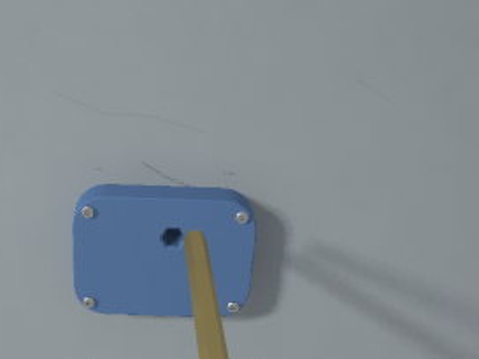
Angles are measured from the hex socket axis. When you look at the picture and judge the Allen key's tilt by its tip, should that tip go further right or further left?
The tip should go further right.
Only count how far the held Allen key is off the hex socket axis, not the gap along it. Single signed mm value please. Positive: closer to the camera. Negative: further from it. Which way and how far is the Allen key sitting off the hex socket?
10.4
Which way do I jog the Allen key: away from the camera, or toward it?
away
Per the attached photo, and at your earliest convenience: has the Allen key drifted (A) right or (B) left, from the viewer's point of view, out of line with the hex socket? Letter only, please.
A
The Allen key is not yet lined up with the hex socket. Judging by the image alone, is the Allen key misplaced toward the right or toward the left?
Toward the right
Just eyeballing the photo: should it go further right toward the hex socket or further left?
It should go further left.
